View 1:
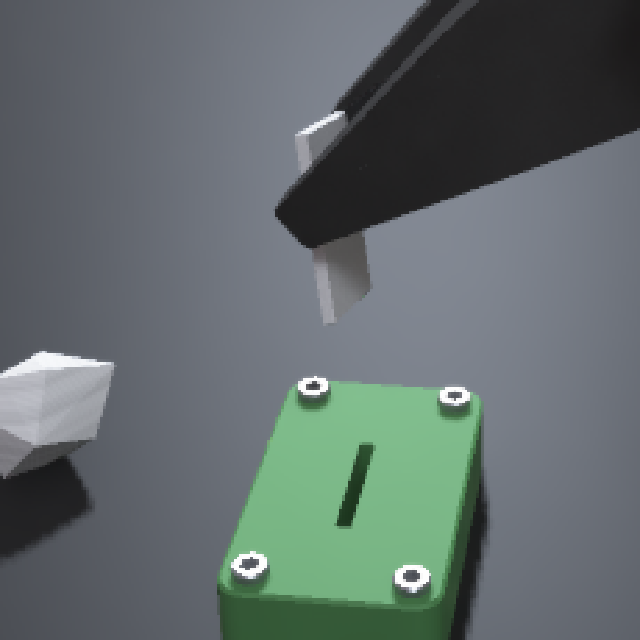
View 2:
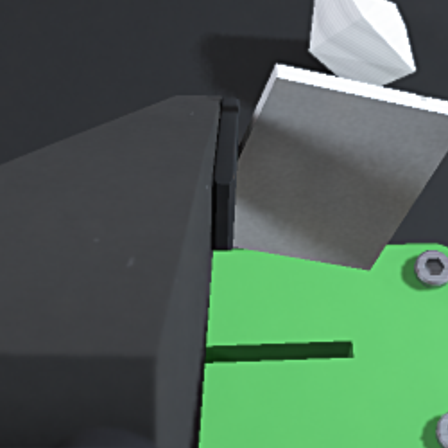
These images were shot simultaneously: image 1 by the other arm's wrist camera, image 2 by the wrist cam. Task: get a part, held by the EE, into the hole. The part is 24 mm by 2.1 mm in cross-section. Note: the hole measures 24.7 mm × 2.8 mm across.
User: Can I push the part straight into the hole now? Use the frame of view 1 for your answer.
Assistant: Not yet. Swing the part's top 7° right and 19° towards the camera, pivoting on its bottom. Turn it 3° counterclockwise, as seen from its top. Then push it straight in.
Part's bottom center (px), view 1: x=348, y=306
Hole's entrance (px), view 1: x=355, y=484
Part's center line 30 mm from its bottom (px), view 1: x=322, y=134
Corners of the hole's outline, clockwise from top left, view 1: x=360, y=443, x=375, y=444, x=351, y=527, x=335, y=526
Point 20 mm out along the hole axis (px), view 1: x=352, y=390
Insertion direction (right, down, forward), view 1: [-0.01, 0.90, 0.43]
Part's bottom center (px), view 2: x=286, y=250
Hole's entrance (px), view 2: x=277, y=351
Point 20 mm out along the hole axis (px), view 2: x=282, y=303
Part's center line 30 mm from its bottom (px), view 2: x=368, y=102
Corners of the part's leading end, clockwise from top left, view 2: x=200, y=229, x=367, y=259, x=369, y=271, x=200, y=242
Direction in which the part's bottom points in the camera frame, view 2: [-0.33, 0.70, 0.64]
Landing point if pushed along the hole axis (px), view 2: x=276, y=350
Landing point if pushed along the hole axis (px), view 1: x=354, y=484
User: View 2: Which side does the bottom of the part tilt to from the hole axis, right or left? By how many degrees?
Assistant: Left, 15°
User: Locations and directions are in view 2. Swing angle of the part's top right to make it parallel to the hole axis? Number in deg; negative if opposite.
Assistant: -15
